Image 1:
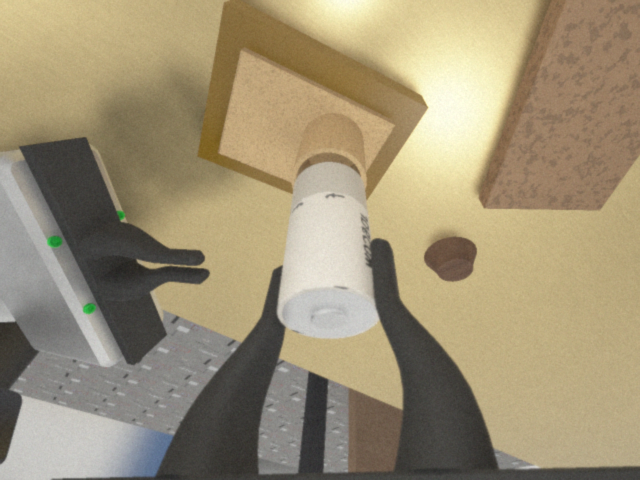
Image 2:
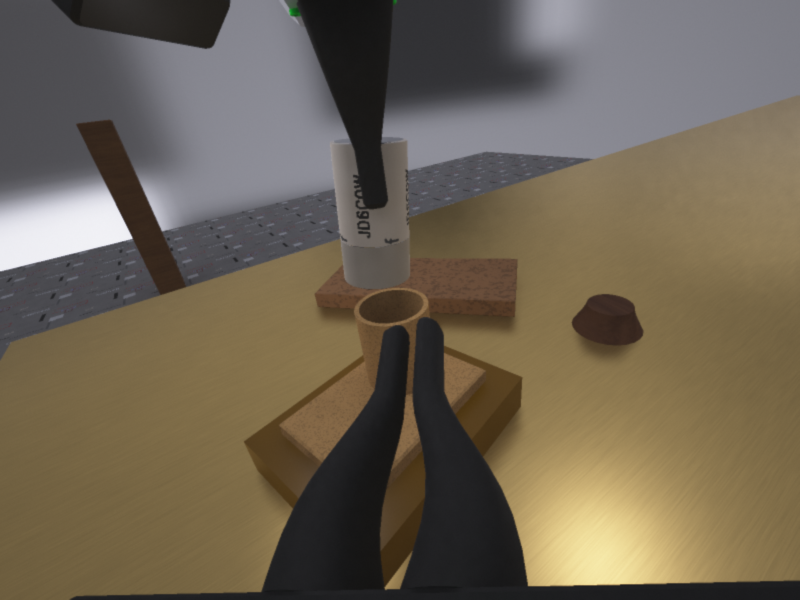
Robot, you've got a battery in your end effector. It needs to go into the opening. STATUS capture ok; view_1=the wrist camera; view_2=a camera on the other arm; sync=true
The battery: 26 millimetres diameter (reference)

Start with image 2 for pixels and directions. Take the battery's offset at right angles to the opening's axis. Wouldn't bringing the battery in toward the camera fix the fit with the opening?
Yes
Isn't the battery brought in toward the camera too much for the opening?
No
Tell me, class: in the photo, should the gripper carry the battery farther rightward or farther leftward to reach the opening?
It should carry it farther rightward.
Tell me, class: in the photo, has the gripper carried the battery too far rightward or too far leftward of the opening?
It has carried it too far leftward.
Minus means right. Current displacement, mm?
3.5 mm
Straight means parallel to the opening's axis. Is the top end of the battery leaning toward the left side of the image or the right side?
Right side
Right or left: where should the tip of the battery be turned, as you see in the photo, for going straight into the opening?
right
